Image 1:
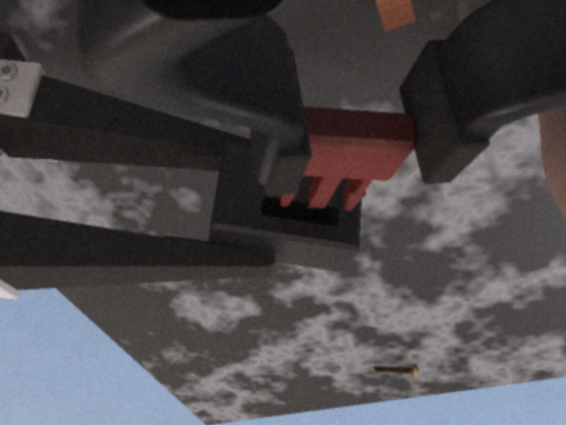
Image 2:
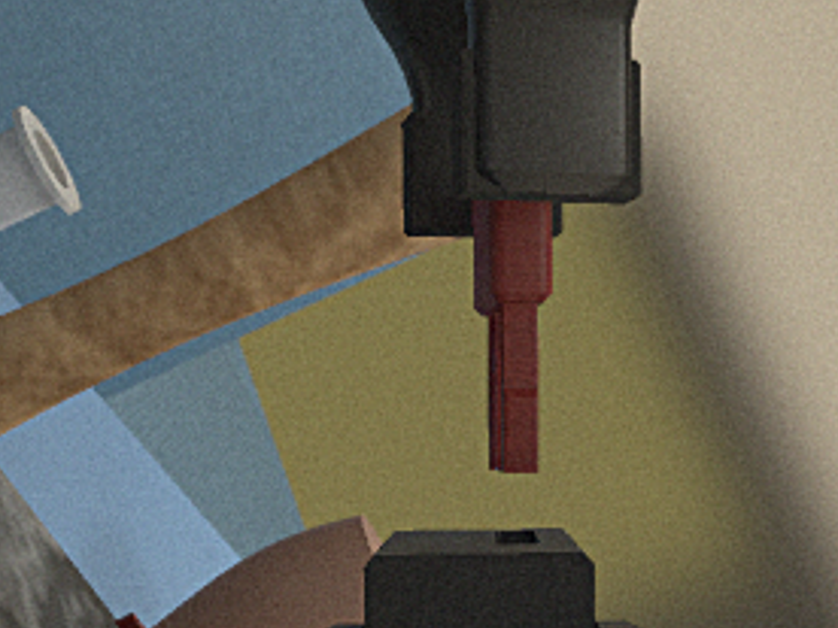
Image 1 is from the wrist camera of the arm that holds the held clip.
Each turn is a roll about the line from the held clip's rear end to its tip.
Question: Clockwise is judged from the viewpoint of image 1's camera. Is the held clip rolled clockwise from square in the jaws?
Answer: yes
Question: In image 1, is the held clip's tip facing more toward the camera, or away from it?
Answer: away
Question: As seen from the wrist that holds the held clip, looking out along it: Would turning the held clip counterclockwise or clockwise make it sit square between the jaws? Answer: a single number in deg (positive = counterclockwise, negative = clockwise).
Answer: 9
